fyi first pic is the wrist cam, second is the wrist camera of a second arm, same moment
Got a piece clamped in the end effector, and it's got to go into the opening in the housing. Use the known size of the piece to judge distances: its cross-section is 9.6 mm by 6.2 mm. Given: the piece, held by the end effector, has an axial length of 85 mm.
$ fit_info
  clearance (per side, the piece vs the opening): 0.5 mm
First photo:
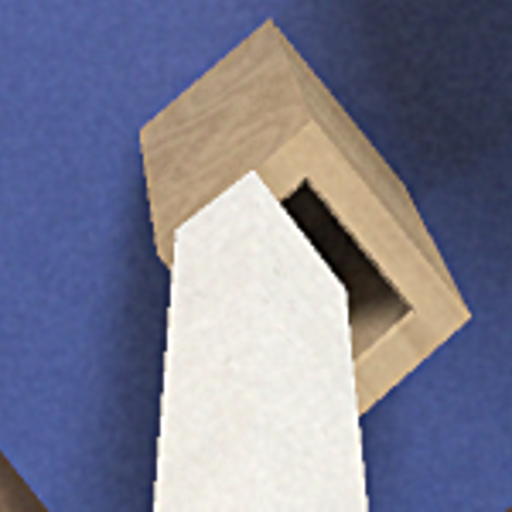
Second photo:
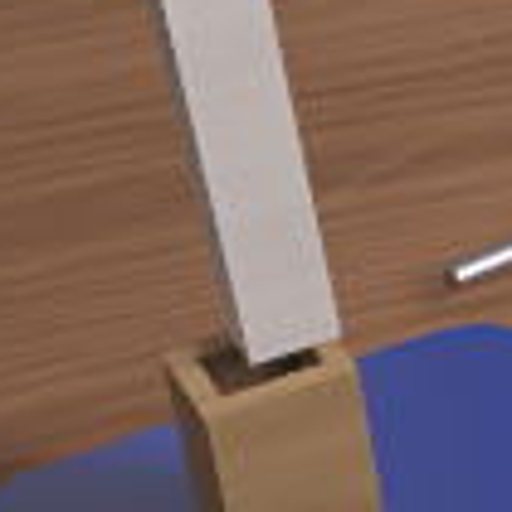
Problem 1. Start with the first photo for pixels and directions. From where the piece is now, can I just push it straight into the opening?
No. Swing the piece's tail end 6° to the right and 2° toward the viewer, pivoting on its leading end. Move the piece 3 mm to the right and 3 mm away from the viewer. Then push it straight in.

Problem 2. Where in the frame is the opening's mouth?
(315, 285)

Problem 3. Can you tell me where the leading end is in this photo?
(260, 259)

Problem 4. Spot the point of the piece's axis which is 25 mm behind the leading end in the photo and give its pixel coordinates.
(263, 453)

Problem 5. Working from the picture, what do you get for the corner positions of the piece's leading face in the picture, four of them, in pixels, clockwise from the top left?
(175, 229), (253, 169), (345, 290), (268, 350)

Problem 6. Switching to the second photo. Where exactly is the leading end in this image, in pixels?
(286, 336)

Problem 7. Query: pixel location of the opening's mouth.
(258, 359)

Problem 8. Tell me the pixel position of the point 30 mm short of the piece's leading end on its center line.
(225, 77)

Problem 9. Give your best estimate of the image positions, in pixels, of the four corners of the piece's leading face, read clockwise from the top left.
(231, 337), (320, 308), (341, 335), (251, 364)

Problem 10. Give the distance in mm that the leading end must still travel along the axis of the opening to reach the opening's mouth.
0 mm

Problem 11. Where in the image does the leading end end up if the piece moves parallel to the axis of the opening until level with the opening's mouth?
(287, 339)

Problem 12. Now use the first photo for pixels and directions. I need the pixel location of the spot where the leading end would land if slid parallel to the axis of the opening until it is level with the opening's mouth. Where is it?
(259, 257)
